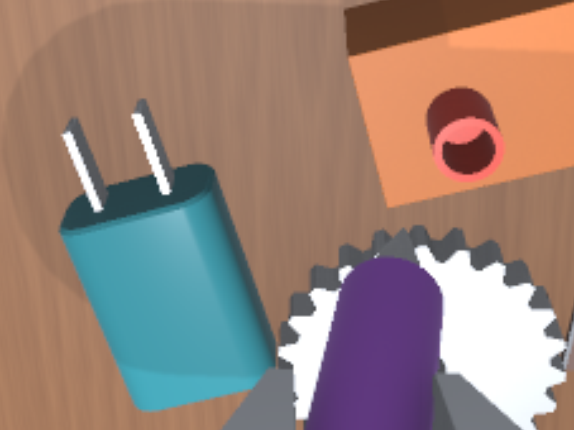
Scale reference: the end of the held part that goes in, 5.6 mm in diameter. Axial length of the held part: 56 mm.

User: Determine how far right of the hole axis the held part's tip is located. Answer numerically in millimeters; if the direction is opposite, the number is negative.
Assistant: -11.3

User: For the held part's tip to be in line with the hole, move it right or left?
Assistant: right

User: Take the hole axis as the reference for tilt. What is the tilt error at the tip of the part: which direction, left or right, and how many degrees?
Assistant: Right, 9°

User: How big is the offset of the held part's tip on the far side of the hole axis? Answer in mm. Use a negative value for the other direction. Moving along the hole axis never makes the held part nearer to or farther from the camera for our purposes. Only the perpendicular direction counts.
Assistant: 1.3

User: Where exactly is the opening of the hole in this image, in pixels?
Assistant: (468, 150)

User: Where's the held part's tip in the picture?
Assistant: (403, 230)

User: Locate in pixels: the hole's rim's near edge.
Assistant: (463, 126)

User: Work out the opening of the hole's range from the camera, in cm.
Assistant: 16.7 cm

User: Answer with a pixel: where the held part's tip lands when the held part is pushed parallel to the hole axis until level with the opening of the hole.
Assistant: (395, 174)

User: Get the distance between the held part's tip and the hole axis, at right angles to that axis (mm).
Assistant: 11.3 mm
